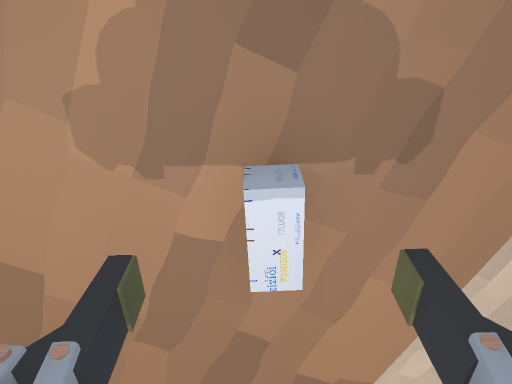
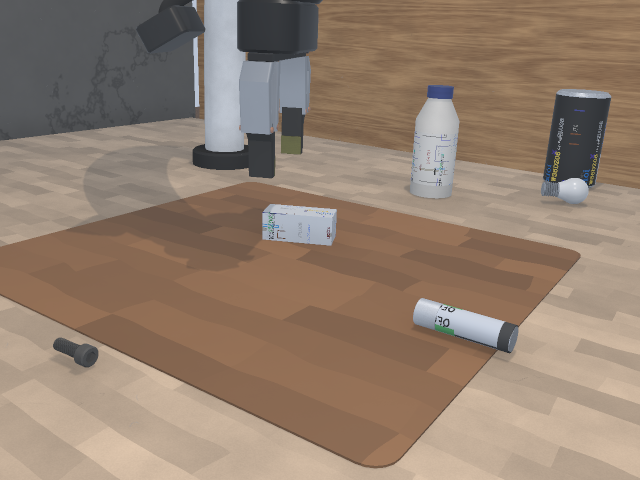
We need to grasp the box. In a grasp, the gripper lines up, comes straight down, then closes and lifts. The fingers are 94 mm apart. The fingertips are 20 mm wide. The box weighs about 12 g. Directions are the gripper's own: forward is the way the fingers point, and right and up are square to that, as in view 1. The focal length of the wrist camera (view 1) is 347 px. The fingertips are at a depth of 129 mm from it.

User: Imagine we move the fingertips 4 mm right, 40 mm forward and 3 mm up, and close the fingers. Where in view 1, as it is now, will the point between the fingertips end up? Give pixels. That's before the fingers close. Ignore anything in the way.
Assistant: (272, 209)

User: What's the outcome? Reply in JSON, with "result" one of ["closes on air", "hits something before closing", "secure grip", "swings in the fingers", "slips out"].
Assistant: {"result": "closes on air"}
